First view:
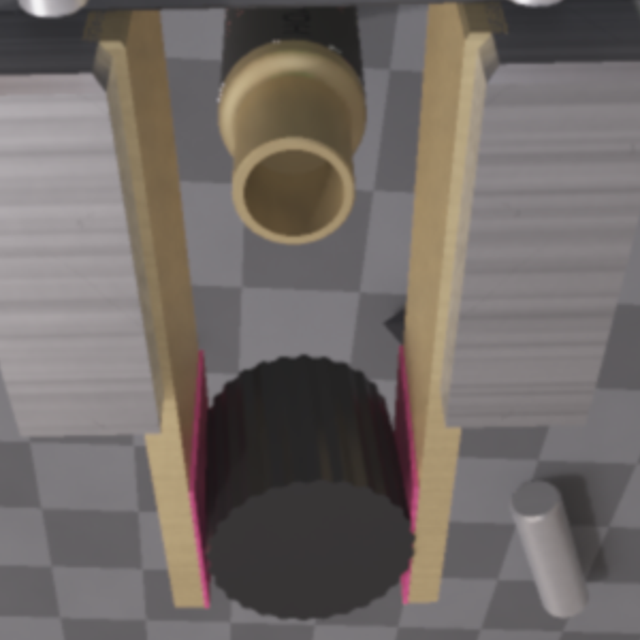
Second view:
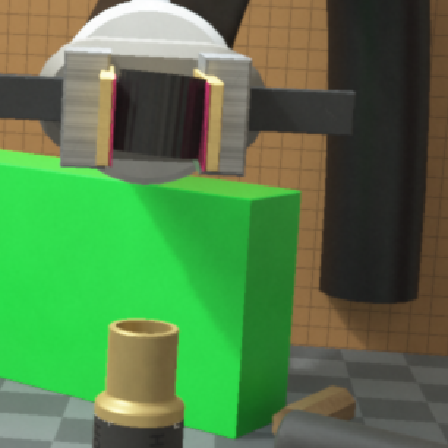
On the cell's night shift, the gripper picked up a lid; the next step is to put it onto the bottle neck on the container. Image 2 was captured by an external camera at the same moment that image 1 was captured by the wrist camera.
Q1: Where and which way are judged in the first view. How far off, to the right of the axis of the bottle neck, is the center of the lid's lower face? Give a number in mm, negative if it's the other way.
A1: -0.1

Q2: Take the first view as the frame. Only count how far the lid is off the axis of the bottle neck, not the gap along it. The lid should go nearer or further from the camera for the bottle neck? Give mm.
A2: Nearer, 2.6 mm.

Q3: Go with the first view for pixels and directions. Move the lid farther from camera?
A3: No

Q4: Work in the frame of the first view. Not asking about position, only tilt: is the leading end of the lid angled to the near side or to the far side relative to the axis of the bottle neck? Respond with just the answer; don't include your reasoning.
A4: far side

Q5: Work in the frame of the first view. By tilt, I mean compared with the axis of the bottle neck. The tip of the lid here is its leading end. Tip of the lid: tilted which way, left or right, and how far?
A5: 4° to the left

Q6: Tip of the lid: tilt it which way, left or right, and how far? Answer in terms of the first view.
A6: 4° to the right
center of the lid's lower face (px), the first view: (296,428)
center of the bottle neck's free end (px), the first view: (293,194)
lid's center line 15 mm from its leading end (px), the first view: (306,510)
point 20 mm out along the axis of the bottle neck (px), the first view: (295,271)
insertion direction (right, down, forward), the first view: [-0.01, -0.75, 0.66]
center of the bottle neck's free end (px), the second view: (144,326)
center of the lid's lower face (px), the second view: (153,153)
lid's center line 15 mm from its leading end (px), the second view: (160,100)
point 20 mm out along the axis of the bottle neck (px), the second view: (148,258)
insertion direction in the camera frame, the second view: [-0.05, 0.99, 0.15]
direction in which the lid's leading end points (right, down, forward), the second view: [-0.12, 0.99, 0.08]
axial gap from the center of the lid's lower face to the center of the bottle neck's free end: 50.0 mm
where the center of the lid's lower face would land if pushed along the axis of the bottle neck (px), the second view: (144,328)
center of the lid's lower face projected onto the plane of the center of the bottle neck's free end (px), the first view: (293,208)

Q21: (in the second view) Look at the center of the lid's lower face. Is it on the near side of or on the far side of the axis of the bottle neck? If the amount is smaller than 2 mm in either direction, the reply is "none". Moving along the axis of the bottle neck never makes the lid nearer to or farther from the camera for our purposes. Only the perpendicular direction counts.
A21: near side

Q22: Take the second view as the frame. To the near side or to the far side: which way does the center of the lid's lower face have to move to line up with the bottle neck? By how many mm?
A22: 2.6 mm to the far side
